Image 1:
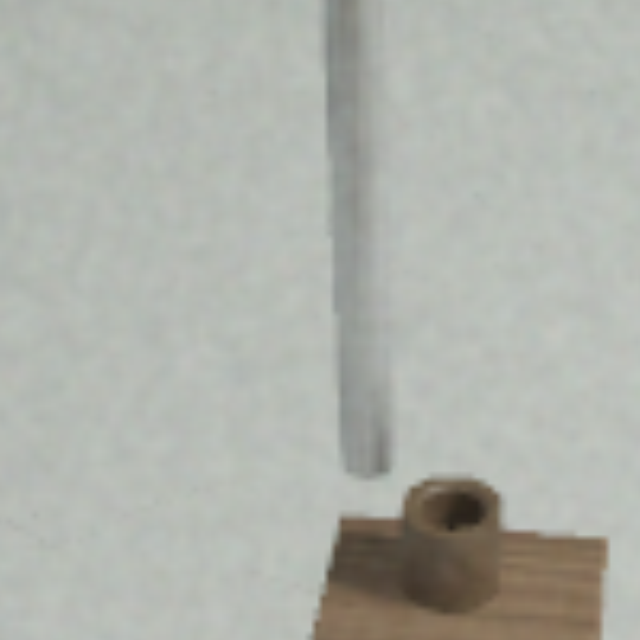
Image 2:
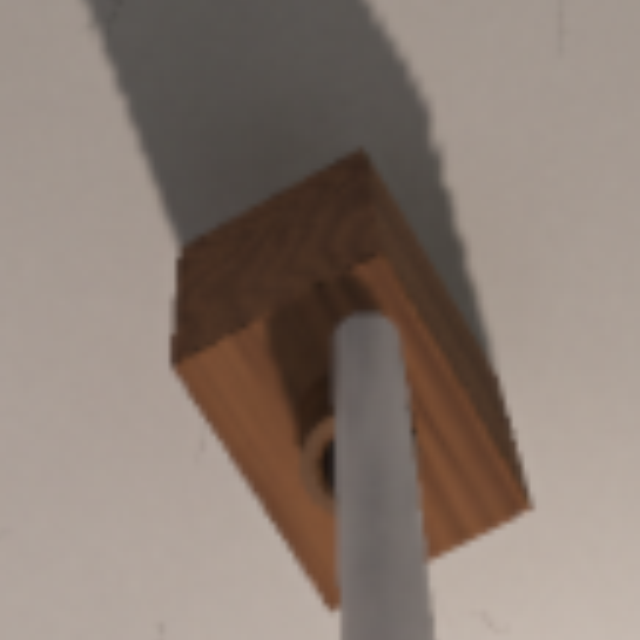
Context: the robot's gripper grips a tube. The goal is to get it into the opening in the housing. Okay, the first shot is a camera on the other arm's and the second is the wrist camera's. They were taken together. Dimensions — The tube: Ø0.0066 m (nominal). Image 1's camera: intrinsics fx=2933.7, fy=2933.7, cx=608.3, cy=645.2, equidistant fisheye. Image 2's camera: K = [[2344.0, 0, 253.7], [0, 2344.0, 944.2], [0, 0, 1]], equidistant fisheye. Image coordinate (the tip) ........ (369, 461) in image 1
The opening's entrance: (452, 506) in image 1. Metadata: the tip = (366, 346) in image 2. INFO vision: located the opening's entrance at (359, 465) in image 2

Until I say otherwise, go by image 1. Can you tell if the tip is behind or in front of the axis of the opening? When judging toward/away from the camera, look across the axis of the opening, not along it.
Behind

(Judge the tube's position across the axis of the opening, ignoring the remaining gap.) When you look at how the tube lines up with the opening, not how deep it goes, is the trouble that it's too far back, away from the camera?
Yes

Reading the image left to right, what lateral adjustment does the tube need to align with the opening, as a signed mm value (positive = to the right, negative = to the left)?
+9.7 mm

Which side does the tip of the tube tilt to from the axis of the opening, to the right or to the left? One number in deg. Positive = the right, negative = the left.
2

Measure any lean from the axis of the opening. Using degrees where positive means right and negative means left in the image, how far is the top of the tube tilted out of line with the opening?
-2°
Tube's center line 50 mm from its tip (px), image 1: (356, 85)
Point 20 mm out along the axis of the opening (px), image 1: (457, 362)
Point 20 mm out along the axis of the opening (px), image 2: (370, 556)
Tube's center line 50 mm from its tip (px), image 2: (382, 565)
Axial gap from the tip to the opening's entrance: 0.3 mm
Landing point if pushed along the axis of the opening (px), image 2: (366, 345)
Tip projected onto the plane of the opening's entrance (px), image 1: (369, 463)

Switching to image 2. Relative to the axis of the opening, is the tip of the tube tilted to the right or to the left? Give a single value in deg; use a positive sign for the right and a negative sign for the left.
1

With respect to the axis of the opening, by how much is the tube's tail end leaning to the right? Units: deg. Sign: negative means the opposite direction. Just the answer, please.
-1
